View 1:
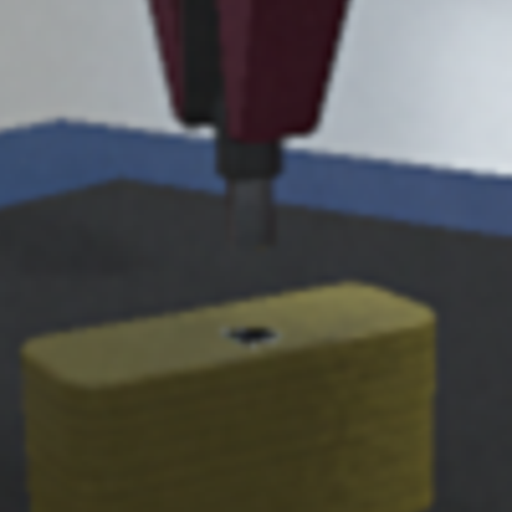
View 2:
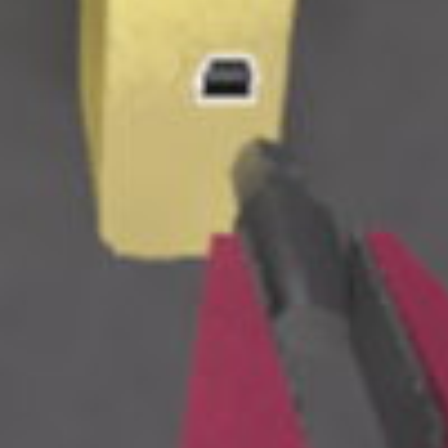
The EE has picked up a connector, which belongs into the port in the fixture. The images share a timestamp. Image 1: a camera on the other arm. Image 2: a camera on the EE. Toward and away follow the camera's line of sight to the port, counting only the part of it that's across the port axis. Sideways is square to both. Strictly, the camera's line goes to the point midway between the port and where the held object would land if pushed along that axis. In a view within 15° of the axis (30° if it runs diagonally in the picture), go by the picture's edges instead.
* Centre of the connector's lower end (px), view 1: [252, 243]
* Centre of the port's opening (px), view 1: [252, 335]
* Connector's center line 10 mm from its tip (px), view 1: [249, 186]
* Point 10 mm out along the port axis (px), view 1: [251, 280]
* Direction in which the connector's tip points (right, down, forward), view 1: [0.03, 0.99, 0.11]
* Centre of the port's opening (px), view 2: [227, 78]
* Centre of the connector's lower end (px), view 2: [263, 158]
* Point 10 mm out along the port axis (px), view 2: [241, 121]
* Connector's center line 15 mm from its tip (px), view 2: [286, 239]
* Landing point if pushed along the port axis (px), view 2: [237, 82]
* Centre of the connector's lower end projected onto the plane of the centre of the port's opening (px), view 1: [253, 338]
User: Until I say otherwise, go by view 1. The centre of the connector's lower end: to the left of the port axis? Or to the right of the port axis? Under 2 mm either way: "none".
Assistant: none
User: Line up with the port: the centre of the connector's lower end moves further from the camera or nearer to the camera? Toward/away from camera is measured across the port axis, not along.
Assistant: Further
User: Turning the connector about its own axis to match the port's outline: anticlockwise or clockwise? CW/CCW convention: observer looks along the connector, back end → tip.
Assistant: Anticlockwise
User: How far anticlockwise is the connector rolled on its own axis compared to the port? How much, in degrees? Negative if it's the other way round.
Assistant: -18
